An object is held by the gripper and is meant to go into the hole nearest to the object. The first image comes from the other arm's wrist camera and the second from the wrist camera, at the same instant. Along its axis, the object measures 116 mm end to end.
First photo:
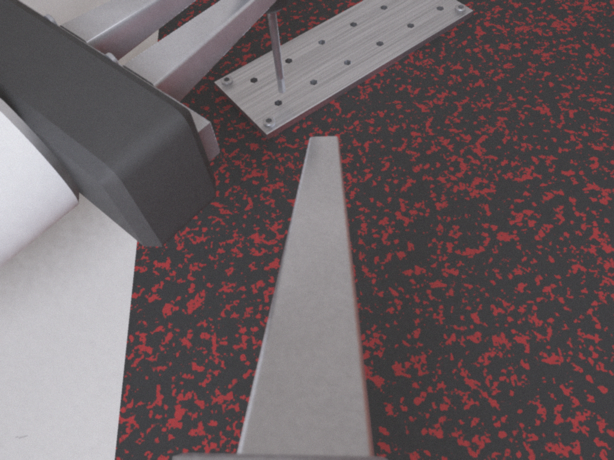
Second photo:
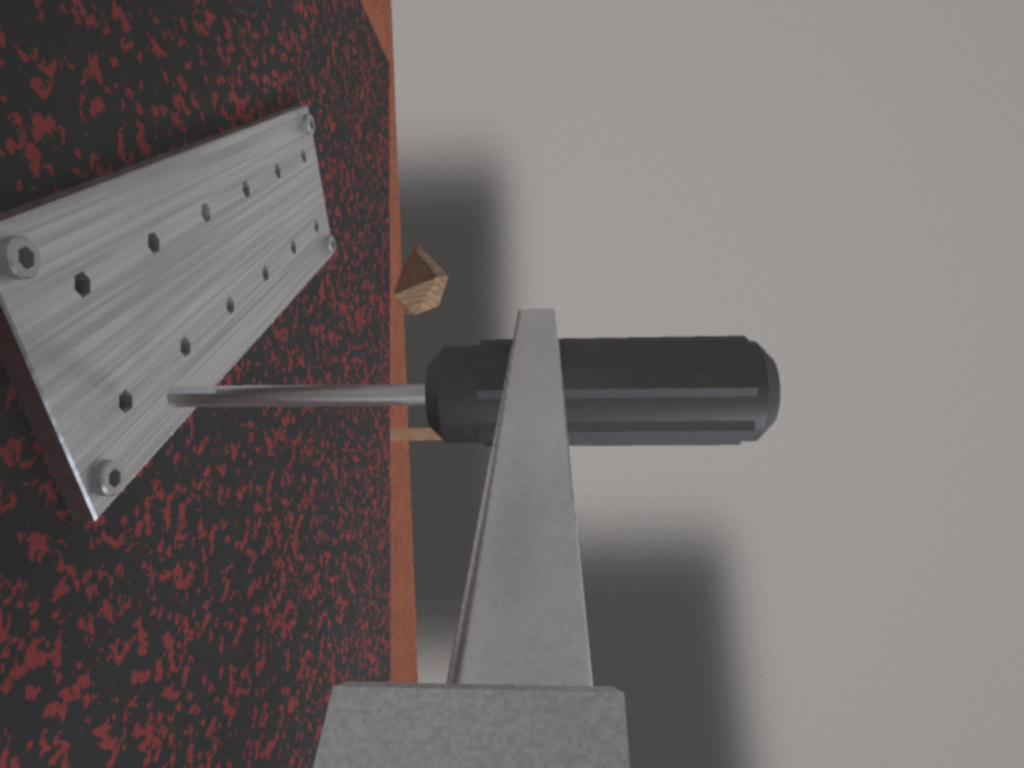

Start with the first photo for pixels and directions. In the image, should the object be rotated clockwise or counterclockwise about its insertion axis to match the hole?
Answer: clockwise
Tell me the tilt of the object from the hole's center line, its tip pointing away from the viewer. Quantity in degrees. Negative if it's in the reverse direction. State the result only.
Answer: 0.4
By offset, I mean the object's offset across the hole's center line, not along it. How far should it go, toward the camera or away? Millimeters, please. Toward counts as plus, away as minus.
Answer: +0.8 mm
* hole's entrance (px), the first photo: (278, 103)
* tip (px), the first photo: (282, 91)
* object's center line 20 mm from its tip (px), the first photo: (278, 61)
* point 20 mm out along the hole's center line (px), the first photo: (274, 74)
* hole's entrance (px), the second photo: (125, 401)
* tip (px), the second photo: (170, 397)
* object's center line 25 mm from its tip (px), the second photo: (294, 395)
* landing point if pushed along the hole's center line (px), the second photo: (134, 397)
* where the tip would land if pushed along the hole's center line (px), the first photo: (283, 101)
